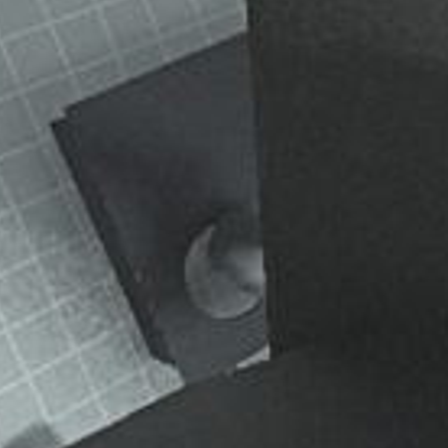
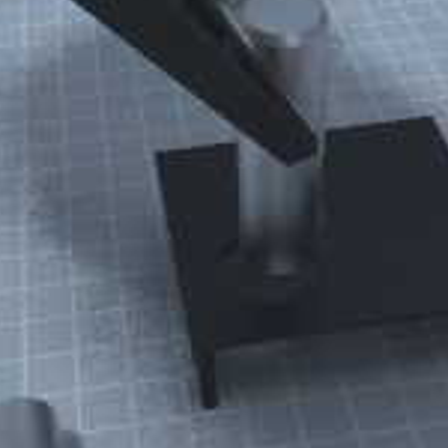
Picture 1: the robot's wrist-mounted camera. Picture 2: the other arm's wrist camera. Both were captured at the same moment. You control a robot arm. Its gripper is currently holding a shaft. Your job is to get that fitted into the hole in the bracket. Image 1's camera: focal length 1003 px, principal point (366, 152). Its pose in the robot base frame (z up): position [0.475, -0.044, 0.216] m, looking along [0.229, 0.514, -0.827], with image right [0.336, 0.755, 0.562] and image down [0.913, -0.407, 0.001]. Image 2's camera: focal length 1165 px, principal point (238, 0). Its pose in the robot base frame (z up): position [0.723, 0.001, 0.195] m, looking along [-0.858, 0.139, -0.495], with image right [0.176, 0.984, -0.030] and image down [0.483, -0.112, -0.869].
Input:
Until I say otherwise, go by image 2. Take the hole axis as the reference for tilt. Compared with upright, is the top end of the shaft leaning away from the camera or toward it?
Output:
toward

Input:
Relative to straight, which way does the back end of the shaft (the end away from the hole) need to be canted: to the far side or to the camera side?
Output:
Far side

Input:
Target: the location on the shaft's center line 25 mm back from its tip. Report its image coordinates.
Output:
(280, 166)

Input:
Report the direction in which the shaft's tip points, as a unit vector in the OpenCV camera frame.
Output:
[0.01, 0.79, 0.61]

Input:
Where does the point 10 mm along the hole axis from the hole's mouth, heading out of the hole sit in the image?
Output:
(264, 230)

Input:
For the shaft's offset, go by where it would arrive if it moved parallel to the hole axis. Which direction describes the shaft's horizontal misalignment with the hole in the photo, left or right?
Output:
Right

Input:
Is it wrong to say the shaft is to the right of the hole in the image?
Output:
No

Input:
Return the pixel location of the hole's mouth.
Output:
(265, 266)

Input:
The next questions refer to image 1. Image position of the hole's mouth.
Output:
(230, 269)

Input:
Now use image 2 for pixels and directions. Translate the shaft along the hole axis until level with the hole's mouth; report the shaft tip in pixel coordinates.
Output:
(279, 251)

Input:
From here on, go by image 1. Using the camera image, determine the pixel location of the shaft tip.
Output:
(240, 244)

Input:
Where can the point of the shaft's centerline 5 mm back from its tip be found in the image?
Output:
(252, 248)

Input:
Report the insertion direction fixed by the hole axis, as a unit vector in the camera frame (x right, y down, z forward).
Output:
[-0.56, 0.00, 0.83]

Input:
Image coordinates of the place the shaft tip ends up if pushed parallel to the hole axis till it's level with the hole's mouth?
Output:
(238, 243)

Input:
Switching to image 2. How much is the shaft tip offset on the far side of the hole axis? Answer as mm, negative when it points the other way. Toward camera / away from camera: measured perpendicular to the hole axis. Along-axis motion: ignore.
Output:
4.9

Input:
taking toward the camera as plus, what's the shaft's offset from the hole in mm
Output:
-4.9 mm

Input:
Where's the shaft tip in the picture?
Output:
(279, 247)

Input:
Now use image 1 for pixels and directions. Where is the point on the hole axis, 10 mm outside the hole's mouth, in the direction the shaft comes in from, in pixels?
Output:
(252, 274)

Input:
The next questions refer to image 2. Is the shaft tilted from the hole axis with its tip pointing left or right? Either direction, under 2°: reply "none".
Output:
none

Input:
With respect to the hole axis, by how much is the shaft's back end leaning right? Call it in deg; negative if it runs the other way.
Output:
1
